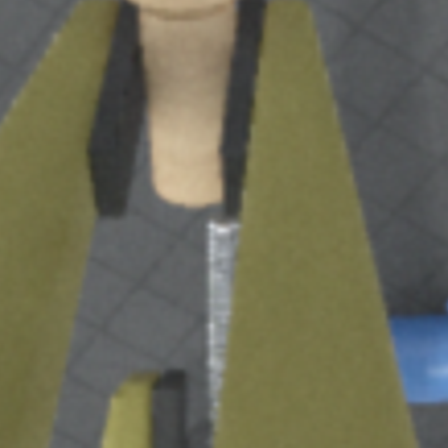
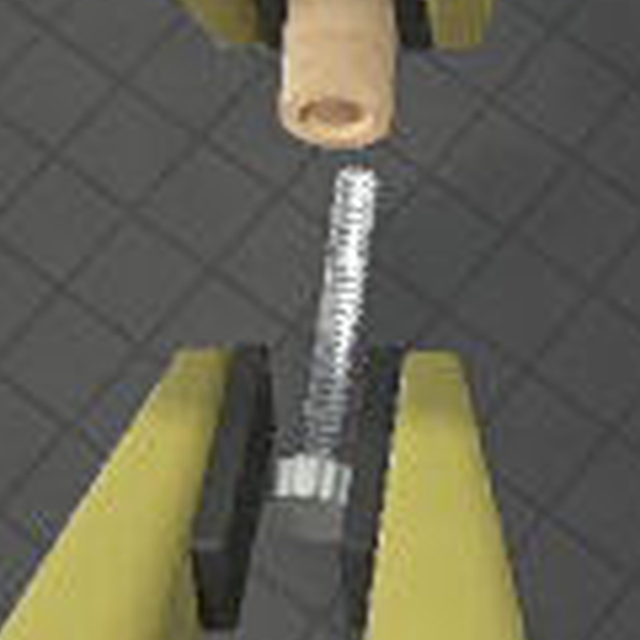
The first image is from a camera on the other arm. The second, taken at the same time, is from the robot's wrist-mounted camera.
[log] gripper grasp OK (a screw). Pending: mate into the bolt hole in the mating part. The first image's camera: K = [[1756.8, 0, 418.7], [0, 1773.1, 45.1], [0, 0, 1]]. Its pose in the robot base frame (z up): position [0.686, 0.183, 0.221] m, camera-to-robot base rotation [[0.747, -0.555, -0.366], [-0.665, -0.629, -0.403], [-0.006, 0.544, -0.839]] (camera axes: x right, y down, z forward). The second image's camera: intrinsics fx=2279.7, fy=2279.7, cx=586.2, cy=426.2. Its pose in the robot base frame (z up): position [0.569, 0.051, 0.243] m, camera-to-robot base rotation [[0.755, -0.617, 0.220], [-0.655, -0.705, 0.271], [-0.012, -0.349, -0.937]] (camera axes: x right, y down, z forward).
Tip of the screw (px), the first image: x=224, y=219
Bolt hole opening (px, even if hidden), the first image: x=199, y=179
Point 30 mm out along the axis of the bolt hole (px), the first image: x=218, y=435
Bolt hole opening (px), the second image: x=335, y=118
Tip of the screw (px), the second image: x=358, y=178
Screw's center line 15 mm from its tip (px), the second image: x=333, y=356
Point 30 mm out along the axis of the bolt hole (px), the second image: x=309, y=497
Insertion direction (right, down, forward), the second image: [0.01, -0.91, 0.41]
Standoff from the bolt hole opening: 4.7 mm
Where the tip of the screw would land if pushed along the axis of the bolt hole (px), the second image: x=361, y=122
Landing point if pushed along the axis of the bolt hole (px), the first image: x=221, y=176
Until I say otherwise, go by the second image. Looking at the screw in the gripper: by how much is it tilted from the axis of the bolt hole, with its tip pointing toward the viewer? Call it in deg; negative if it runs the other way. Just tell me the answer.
-4
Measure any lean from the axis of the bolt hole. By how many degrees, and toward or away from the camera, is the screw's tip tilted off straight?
4 degrees, away from the camera.
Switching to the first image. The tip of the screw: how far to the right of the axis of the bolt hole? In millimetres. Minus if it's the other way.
2.0
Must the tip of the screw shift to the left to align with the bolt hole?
Yes
